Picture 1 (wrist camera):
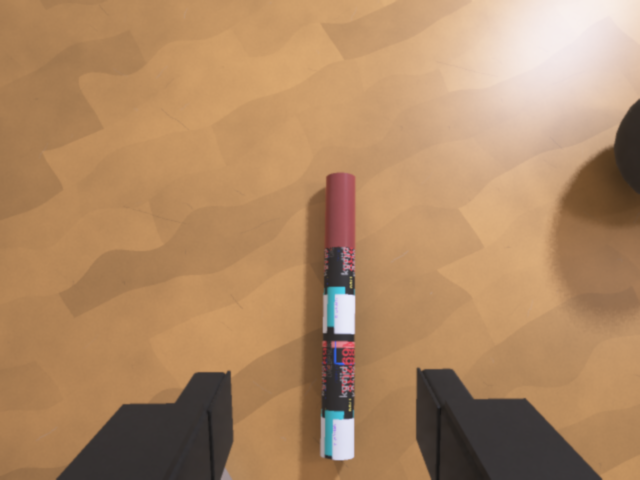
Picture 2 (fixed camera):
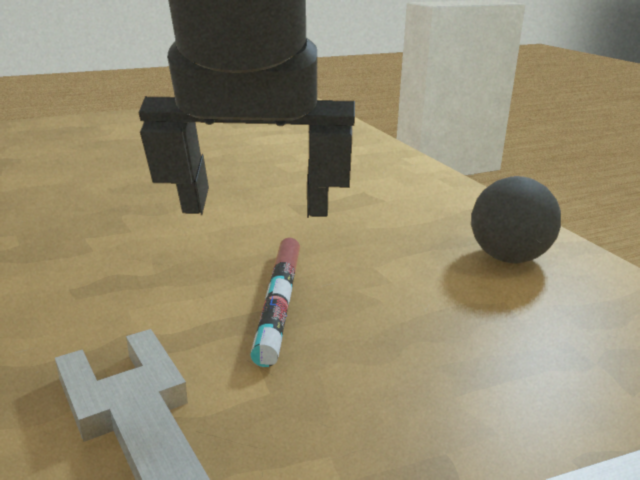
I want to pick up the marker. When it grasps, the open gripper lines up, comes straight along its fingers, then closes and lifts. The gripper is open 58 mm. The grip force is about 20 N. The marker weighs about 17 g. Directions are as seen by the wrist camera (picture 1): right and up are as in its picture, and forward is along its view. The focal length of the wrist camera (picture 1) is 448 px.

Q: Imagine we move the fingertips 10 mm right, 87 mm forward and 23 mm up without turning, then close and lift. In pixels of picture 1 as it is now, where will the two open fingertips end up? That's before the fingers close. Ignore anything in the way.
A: (285, 297) and (399, 295)

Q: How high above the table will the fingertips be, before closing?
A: 10 mm

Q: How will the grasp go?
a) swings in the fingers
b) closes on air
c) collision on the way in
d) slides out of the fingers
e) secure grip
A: e
